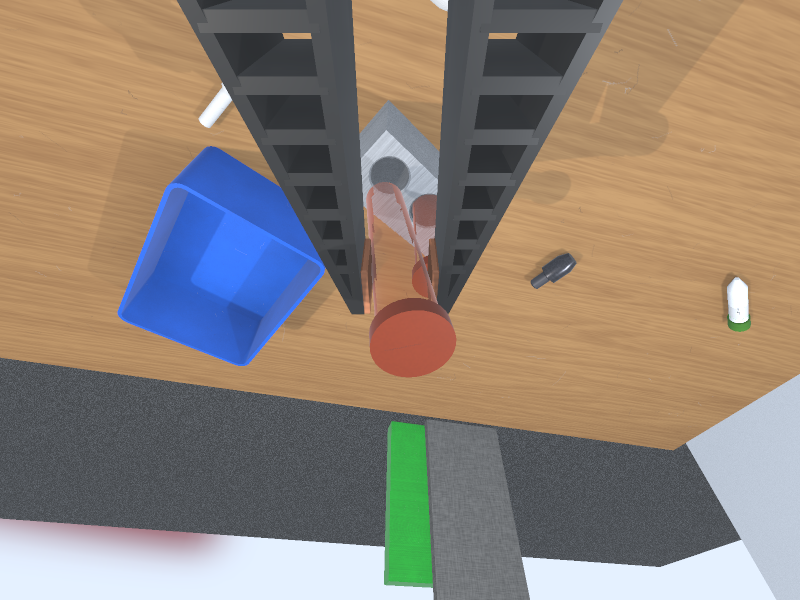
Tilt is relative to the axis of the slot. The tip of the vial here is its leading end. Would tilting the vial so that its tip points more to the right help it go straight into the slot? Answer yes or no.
yes
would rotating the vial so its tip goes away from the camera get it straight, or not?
no
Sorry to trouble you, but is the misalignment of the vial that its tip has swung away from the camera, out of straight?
Yes
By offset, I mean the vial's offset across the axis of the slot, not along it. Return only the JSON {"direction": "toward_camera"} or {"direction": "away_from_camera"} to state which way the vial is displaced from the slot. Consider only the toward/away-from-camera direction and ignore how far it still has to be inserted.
{"direction": "away_from_camera"}
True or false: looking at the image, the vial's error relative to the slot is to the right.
False
